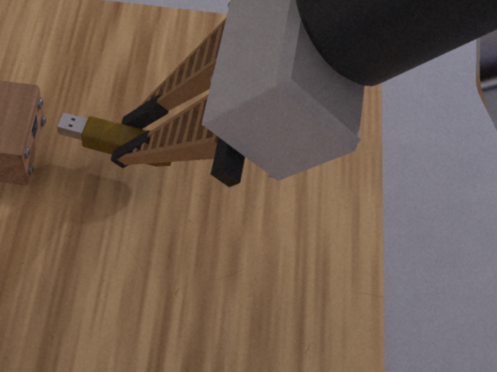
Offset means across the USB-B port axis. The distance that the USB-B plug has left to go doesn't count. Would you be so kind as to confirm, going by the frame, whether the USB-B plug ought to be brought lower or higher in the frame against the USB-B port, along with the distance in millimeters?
Lower, 3 mm

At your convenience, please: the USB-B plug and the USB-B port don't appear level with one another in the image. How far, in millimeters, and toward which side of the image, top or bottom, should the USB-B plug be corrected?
Toward the bottom, 3 mm

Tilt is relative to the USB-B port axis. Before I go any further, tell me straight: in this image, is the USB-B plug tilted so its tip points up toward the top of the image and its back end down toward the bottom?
Yes

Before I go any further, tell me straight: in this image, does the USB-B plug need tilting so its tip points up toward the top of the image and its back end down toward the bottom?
No
